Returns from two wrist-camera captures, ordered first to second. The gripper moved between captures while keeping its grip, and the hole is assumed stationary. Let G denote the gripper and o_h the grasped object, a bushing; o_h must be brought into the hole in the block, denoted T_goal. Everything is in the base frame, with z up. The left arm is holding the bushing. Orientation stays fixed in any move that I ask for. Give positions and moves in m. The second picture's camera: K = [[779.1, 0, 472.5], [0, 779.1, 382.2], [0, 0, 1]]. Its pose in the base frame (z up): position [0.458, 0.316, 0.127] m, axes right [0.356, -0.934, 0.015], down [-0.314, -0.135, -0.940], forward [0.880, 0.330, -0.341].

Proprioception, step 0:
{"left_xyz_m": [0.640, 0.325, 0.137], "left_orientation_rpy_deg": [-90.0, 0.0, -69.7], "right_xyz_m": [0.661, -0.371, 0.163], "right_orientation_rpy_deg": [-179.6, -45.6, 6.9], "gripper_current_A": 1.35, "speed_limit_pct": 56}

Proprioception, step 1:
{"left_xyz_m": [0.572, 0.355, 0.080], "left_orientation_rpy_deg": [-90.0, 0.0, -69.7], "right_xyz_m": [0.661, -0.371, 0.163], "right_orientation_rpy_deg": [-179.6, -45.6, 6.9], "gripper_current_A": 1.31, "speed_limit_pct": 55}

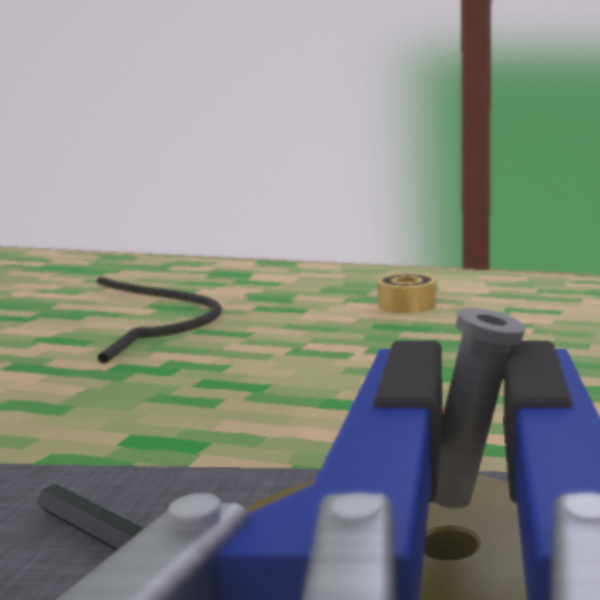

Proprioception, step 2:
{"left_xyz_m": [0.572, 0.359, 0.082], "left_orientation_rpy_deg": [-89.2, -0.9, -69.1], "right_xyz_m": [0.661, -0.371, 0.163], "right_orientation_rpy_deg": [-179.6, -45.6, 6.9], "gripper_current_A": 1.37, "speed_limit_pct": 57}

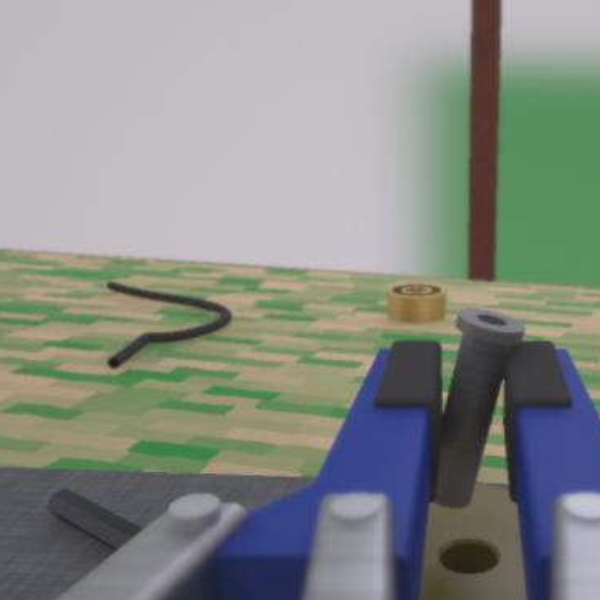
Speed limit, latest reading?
57%
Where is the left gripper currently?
[0.572, 0.359, 0.082]
